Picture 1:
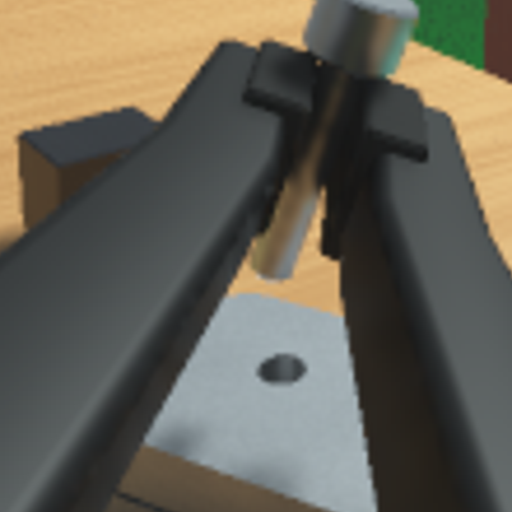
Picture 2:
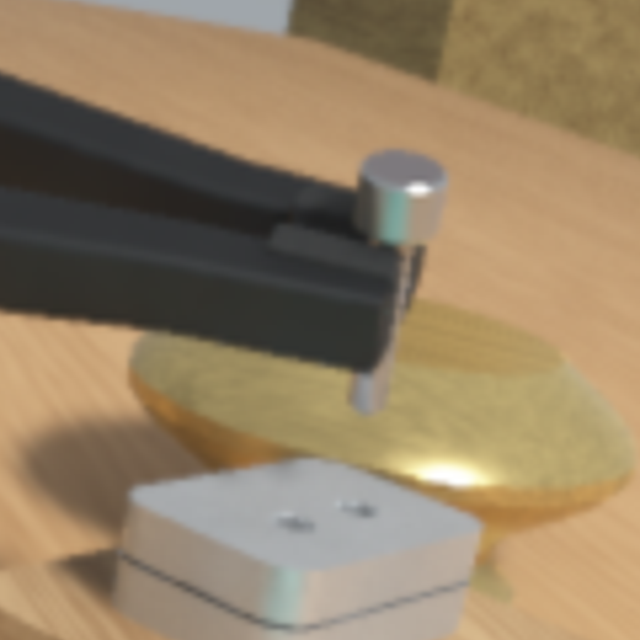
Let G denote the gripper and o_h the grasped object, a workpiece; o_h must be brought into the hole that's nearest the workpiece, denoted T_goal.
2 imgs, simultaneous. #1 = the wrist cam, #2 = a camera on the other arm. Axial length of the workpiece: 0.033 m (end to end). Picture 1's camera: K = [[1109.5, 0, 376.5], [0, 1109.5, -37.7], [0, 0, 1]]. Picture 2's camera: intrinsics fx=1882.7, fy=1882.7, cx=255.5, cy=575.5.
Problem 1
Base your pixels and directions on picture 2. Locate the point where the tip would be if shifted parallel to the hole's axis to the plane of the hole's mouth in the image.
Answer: [345, 502]
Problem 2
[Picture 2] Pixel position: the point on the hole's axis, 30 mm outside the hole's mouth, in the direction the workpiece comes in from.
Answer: [406, 282]
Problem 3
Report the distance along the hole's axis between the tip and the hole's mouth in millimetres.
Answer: 13.1 mm
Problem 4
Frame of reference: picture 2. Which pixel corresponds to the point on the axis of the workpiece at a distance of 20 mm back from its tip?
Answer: [388, 269]
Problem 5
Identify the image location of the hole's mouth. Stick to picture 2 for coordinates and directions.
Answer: [357, 508]
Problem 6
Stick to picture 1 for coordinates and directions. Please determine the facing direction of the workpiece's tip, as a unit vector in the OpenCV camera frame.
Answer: [-0.34, 0.91, 0.22]
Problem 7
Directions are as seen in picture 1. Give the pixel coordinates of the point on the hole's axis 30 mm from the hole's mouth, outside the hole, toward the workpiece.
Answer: [280, 119]
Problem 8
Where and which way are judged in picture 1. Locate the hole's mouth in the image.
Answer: [281, 369]
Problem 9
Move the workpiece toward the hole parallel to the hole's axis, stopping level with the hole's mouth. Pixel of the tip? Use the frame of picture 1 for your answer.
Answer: [268, 379]
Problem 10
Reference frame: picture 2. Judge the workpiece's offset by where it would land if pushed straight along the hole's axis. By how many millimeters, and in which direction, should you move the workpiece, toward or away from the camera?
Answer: 1.5 mm toward the camera
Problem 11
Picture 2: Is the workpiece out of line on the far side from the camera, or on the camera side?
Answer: On the far side from the camera, 1.5 mm.
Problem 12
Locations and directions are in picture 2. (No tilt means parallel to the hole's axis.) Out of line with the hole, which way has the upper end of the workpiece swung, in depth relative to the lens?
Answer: Toward the lens
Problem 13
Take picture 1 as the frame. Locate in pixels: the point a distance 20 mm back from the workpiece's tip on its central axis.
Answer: [329, 109]
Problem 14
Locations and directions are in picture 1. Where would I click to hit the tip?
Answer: [268, 272]
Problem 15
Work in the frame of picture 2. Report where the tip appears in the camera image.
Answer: [366, 407]
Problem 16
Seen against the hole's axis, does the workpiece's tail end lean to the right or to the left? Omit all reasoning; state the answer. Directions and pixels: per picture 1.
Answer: right
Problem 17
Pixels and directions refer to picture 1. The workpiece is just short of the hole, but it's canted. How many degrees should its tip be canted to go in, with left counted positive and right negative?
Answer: -19°
